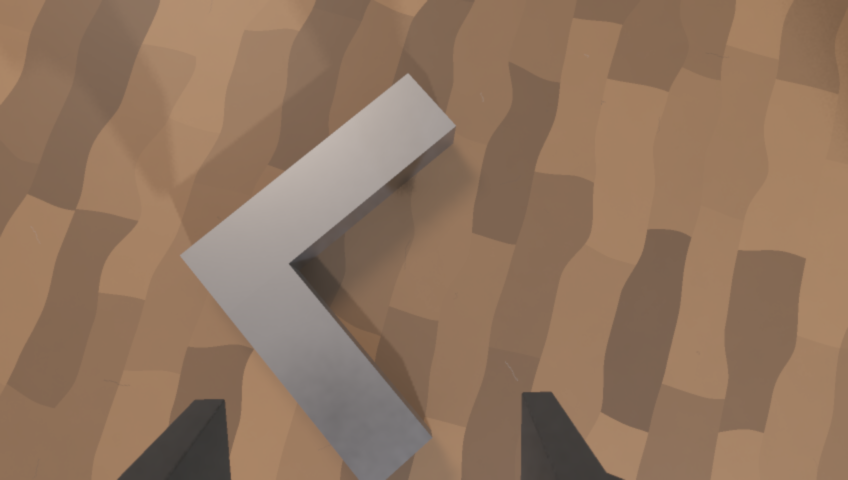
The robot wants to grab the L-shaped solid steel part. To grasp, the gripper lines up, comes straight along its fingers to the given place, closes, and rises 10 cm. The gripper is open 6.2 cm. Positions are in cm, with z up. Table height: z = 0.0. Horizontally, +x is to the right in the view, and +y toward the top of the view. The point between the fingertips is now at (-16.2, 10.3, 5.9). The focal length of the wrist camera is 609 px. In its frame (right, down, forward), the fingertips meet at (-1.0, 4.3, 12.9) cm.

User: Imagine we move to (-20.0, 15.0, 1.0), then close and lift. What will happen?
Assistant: It's held firmly, and lifts cleanly.

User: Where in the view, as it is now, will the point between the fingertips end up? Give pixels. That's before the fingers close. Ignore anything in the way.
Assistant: (265, 260)

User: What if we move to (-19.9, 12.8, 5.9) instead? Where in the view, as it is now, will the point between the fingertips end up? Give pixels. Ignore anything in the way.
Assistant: (209, 323)

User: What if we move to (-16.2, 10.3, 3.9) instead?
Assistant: (381, 430)

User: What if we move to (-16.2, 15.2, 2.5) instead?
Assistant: (386, 242)

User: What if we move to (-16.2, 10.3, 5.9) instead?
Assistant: (375, 442)

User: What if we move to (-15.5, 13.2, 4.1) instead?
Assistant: (412, 312)

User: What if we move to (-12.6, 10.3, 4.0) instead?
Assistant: (531, 431)

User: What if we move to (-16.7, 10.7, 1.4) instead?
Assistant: (370, 403)
